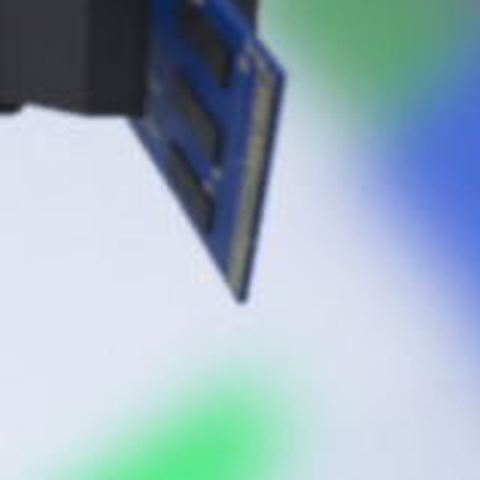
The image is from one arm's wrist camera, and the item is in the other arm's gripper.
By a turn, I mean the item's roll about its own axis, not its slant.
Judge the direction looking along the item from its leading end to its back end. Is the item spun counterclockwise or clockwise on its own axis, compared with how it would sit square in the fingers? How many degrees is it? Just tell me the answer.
counterclockwise, 19°
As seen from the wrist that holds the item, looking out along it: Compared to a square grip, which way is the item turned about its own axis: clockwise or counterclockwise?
clockwise
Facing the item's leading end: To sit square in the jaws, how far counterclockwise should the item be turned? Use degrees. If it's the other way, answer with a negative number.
-19
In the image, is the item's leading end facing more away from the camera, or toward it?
toward
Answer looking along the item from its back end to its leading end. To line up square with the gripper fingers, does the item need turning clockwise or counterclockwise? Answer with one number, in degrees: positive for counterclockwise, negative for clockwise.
+19
